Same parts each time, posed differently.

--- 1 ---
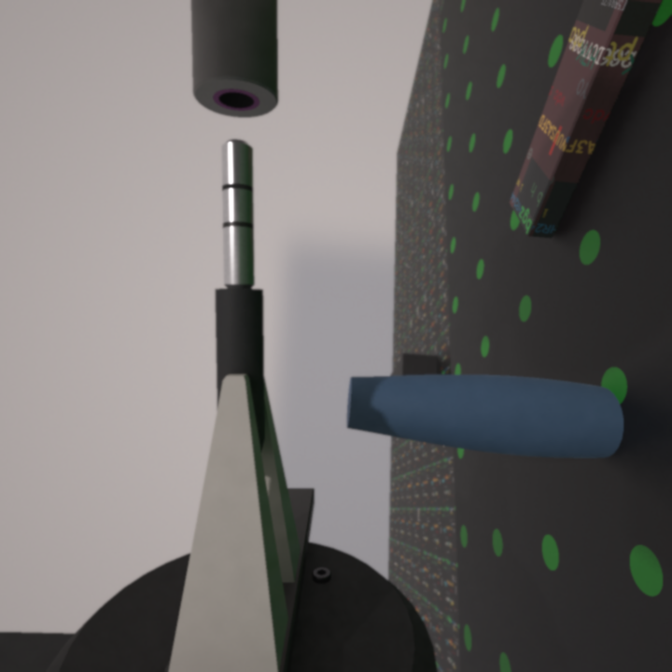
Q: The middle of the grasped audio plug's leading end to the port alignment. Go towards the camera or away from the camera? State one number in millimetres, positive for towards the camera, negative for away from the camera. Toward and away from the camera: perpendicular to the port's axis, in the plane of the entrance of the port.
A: 0.0
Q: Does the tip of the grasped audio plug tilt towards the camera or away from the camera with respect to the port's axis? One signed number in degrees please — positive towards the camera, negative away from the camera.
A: 0
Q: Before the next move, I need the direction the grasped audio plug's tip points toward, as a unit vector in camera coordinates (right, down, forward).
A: [0.00, -1.00, -0.06]
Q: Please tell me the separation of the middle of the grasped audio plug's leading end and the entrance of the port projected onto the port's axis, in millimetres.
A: 8.6

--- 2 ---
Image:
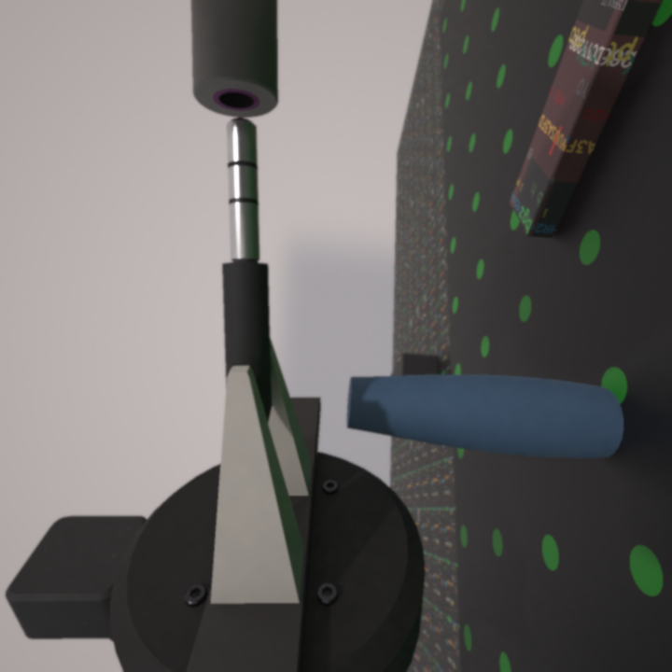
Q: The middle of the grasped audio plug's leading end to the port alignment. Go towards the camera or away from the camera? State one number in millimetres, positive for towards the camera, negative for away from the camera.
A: +3.2
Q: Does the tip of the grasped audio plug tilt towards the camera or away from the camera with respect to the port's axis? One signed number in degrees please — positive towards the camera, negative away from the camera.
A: +1
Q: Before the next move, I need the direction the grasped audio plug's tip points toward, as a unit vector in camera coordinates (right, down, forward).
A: [-0.01, -1.00, -0.08]
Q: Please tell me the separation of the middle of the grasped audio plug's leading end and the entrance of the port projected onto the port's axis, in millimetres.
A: 2.9

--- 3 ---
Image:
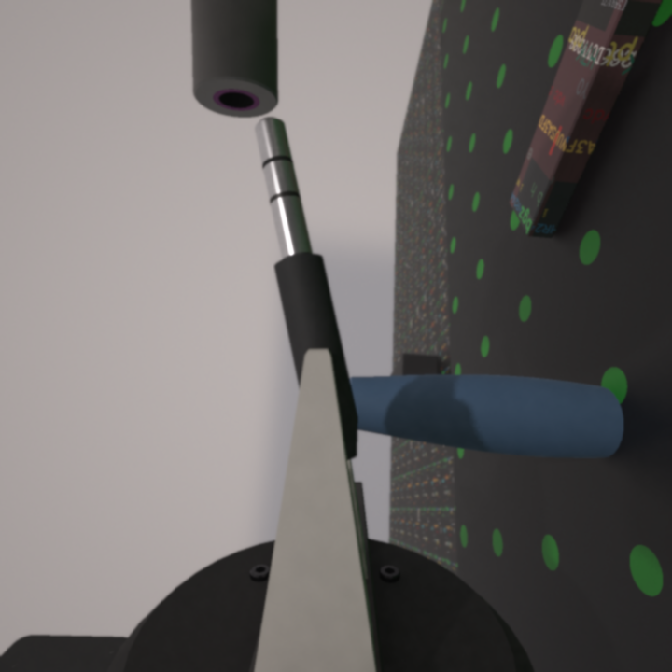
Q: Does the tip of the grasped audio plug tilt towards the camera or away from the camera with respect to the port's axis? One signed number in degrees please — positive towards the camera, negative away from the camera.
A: -12
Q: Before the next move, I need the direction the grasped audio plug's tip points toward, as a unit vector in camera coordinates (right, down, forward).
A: [-0.21, -0.97, 0.10]
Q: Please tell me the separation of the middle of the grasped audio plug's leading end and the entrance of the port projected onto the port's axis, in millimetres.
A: 4.6

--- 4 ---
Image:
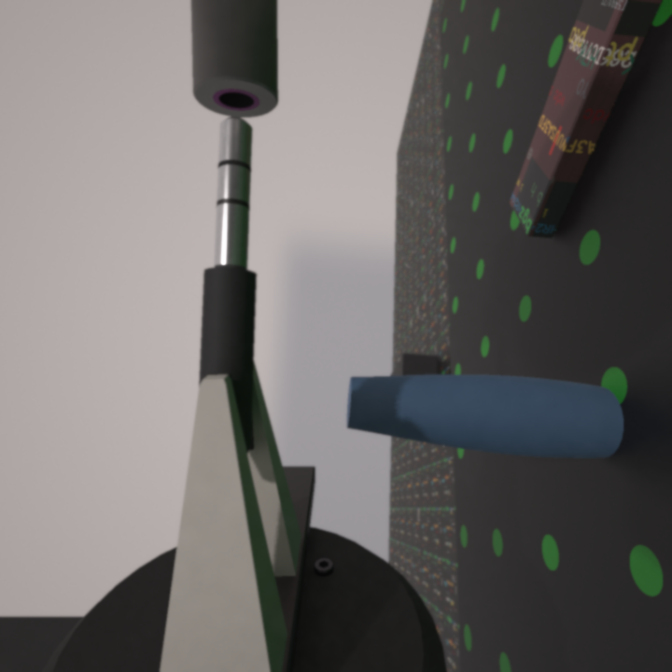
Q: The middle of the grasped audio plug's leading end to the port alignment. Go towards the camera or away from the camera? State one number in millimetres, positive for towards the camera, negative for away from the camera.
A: -3.7
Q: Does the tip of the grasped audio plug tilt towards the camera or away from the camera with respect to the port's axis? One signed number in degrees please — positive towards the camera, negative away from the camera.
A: -7
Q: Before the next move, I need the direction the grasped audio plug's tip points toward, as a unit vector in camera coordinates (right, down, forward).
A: [0.02, -1.00, 0.07]
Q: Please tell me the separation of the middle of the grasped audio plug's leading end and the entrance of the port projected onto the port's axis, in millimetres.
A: 6.0

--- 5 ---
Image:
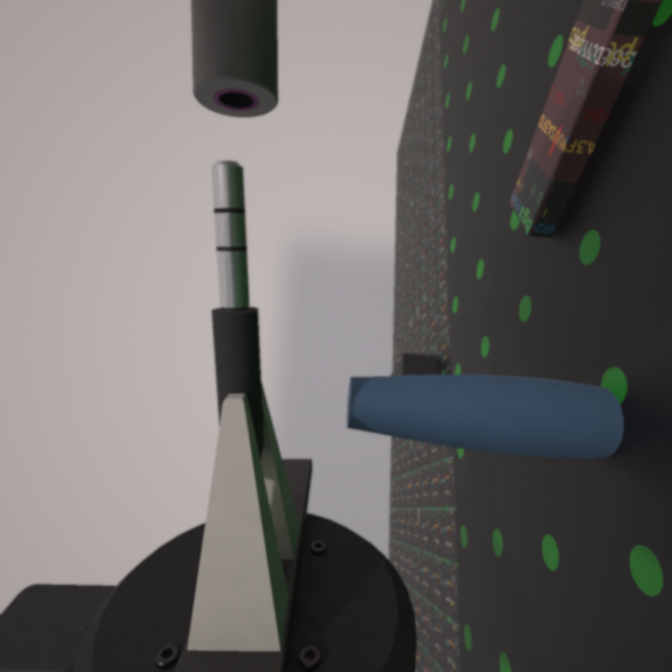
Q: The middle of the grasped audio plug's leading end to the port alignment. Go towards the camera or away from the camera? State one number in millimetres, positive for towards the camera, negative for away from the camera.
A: -2.2
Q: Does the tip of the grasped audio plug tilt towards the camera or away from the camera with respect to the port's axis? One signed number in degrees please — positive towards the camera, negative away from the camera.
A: +9
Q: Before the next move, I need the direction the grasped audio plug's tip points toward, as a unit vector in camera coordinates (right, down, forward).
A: [0.00, -0.97, -0.22]
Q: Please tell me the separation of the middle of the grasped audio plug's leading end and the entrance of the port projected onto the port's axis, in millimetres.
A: 13.3

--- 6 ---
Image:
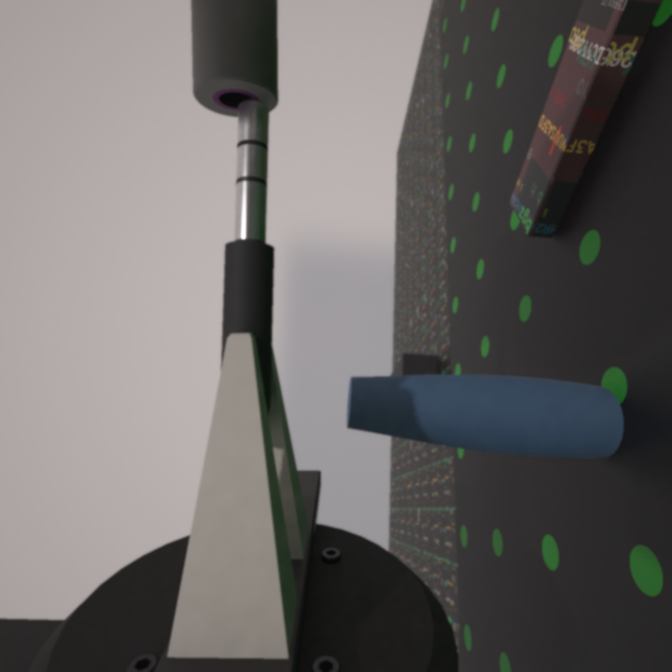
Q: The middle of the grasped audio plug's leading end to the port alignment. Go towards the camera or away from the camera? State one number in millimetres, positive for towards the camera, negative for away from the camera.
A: +0.6
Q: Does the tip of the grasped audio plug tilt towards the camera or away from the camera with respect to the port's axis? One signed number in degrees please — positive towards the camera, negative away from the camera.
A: -7
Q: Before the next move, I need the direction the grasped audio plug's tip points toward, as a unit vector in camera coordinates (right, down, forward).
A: [0.02, -1.00, 0.06]
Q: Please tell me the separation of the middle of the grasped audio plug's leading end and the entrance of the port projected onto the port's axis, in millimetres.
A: 0.4

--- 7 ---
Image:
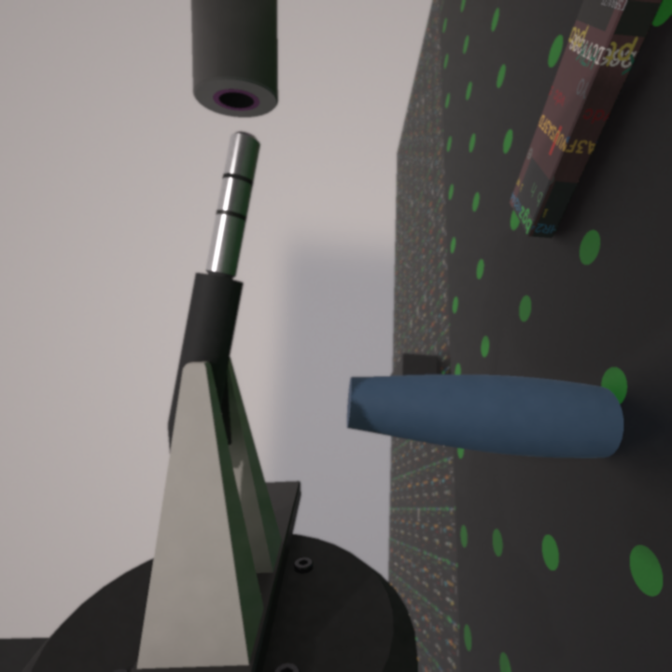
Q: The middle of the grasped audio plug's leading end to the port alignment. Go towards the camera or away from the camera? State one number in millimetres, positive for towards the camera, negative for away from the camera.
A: +0.8
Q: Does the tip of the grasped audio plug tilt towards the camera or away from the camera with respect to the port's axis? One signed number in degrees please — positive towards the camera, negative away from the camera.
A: 0
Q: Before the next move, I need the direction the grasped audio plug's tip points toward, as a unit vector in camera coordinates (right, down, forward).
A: [0.19, -0.98, -0.02]
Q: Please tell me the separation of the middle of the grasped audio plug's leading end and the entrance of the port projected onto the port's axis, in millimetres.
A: 6.8

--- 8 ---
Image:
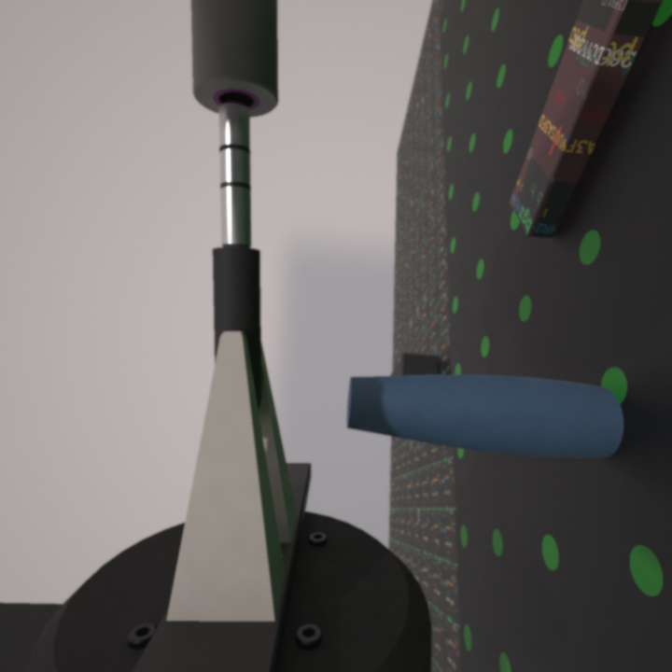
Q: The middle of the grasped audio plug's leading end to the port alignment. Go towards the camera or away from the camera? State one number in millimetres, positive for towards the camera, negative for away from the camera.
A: +2.1
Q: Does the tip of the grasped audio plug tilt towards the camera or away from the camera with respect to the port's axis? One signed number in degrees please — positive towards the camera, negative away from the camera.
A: 0
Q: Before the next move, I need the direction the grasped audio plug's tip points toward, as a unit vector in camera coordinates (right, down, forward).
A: [0.00, -1.00, -0.06]
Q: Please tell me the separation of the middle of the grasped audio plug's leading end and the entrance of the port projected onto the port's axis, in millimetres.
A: 0.1
